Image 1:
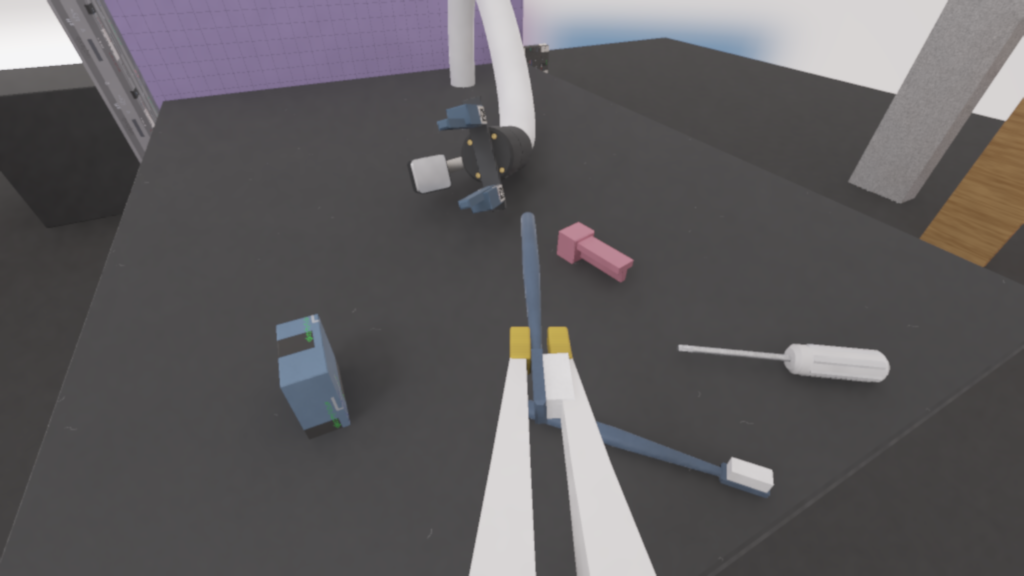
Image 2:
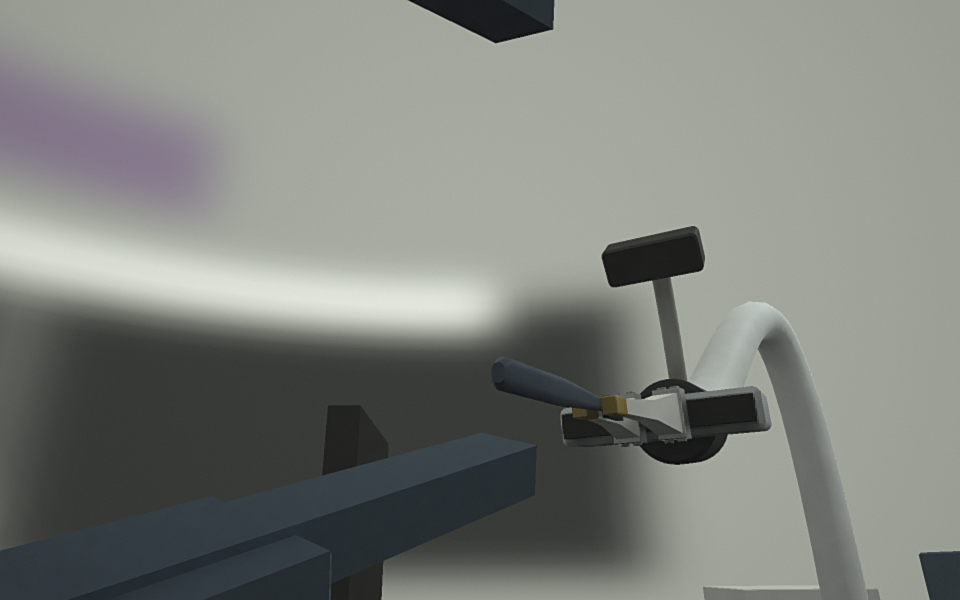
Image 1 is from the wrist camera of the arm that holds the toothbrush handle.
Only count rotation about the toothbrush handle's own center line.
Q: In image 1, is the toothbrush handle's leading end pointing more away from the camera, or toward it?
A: away
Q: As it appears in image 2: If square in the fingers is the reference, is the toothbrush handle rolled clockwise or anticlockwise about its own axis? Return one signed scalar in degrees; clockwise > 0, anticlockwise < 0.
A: 4
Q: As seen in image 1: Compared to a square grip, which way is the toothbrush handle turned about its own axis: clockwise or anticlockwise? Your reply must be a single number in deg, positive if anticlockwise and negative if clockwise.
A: 4
